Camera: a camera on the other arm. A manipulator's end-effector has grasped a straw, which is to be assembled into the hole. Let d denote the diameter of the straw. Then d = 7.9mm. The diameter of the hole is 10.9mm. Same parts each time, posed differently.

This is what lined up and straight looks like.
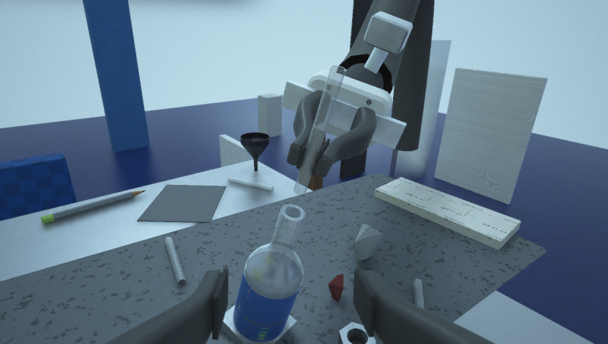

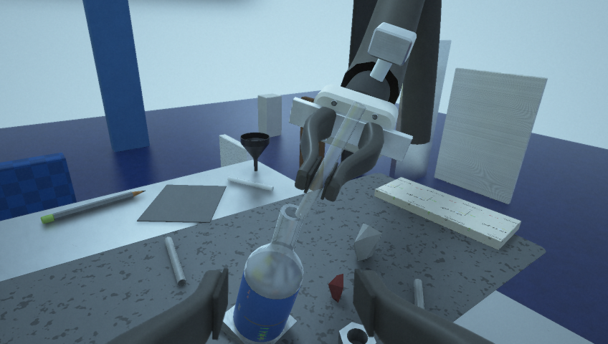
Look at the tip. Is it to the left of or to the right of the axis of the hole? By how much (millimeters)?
5.4 mm right
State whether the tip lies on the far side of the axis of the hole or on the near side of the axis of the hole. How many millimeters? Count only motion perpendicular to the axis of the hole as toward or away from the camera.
3.9 mm to the near side
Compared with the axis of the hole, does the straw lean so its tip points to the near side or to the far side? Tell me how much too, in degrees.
9° to the near side
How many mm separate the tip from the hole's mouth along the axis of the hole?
2.2 mm

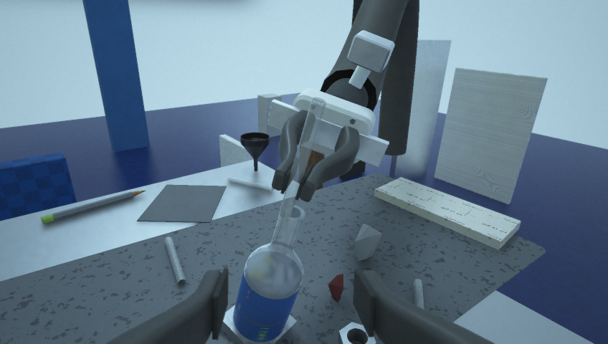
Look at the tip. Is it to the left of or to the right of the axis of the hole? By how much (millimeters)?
4.6 mm left
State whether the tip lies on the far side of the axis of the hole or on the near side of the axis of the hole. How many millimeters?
4.5 mm to the near side
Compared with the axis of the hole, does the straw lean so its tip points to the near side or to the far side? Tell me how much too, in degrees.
0°
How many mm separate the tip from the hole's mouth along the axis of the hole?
0.1 mm
